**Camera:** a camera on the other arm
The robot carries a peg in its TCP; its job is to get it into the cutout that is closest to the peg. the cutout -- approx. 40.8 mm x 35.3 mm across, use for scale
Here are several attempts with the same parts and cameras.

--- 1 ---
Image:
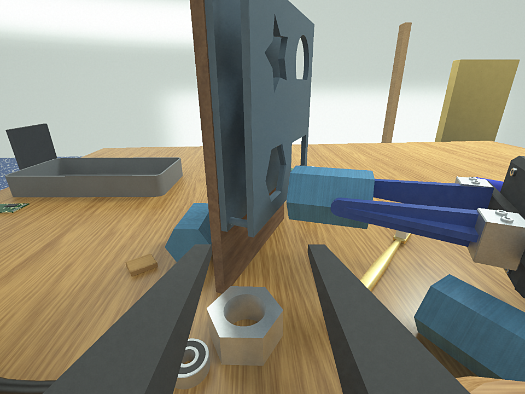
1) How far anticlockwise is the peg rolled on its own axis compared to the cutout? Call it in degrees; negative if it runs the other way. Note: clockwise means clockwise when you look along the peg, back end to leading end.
0
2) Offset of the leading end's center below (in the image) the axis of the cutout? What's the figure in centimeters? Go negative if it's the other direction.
1.3
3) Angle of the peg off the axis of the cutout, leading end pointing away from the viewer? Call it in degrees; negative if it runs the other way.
-5
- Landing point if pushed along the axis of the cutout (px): (278, 190)

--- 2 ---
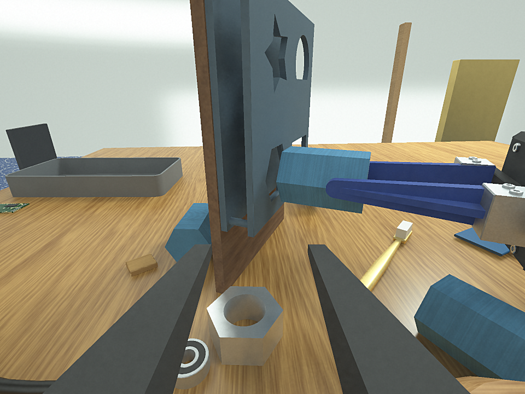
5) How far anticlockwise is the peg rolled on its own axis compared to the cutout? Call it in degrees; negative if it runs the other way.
0
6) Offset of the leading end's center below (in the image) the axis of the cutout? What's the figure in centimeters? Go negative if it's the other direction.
0.0
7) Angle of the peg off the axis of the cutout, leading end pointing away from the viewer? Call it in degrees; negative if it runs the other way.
0
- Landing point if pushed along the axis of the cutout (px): (276, 172)

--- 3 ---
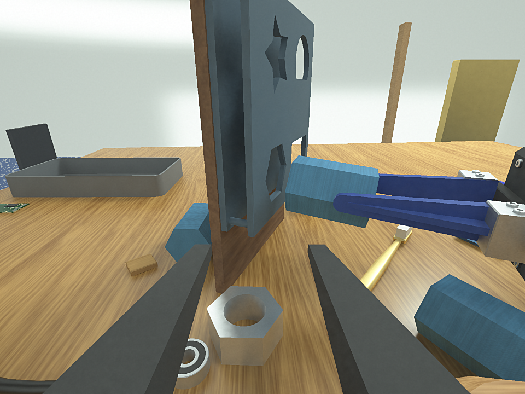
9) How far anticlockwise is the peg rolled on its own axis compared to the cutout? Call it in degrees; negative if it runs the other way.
0
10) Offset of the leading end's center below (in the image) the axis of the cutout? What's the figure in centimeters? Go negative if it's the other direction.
0.6
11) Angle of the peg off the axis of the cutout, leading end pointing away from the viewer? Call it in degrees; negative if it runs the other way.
-5
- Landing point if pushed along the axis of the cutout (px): (276, 180)

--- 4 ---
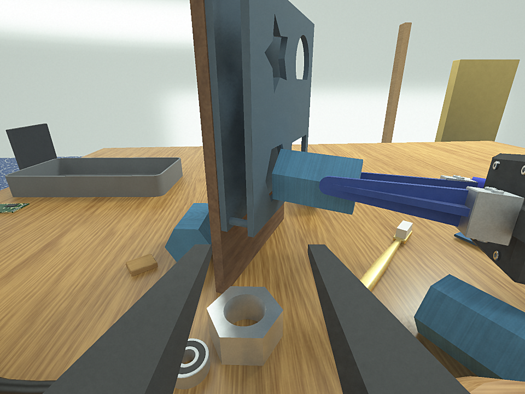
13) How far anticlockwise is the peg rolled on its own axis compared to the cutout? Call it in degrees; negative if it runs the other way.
-18
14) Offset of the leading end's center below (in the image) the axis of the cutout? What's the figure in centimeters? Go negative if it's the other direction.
0.1
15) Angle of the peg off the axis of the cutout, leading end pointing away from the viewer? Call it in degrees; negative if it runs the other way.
-1
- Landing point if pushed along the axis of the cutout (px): (278, 174)

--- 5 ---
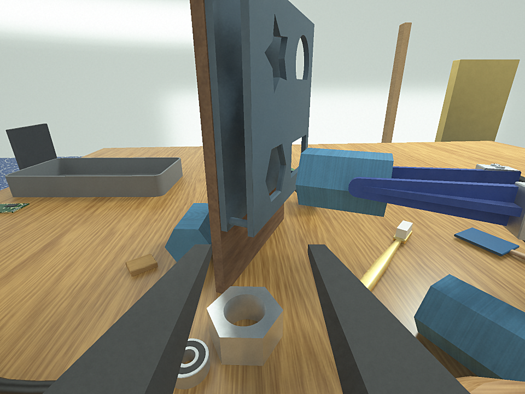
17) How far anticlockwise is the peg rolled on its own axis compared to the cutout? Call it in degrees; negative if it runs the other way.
0
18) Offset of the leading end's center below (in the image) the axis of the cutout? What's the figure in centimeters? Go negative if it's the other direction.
0.0
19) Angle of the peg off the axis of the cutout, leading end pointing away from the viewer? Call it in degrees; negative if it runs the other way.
-1
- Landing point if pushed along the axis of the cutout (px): (276, 172)

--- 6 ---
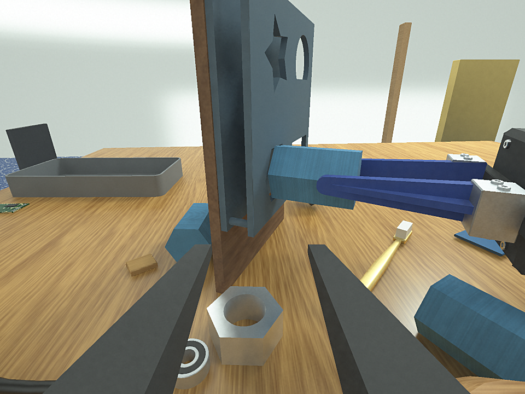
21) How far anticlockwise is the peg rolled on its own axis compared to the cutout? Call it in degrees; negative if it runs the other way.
-8
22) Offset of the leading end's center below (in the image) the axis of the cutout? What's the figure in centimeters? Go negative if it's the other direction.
-0.1
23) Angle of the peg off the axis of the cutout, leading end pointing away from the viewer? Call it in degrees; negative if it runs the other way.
0
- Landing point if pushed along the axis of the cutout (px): (276, 170)

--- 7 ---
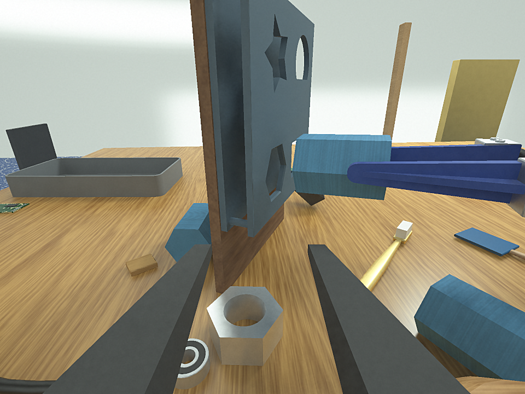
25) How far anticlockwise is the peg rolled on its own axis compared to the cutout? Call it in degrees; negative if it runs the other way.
1
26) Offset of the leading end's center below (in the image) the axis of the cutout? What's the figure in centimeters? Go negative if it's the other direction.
-0.8
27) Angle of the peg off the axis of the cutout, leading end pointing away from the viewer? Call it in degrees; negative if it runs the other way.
-1
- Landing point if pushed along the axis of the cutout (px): (275, 160)

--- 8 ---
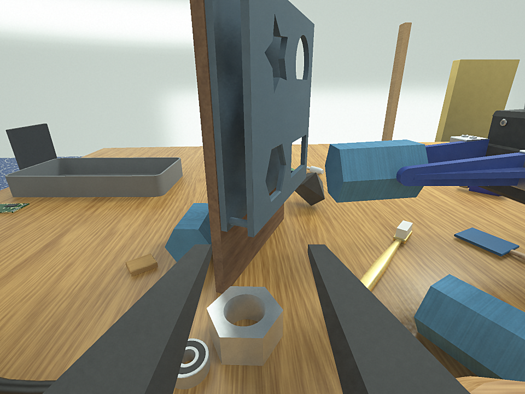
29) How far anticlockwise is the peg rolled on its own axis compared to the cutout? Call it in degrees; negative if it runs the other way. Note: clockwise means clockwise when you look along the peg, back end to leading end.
-1
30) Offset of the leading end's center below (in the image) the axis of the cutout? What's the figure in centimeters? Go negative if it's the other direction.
-0.4
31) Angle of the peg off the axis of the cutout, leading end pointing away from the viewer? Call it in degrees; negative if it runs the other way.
-25
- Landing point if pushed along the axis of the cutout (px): (278, 167)
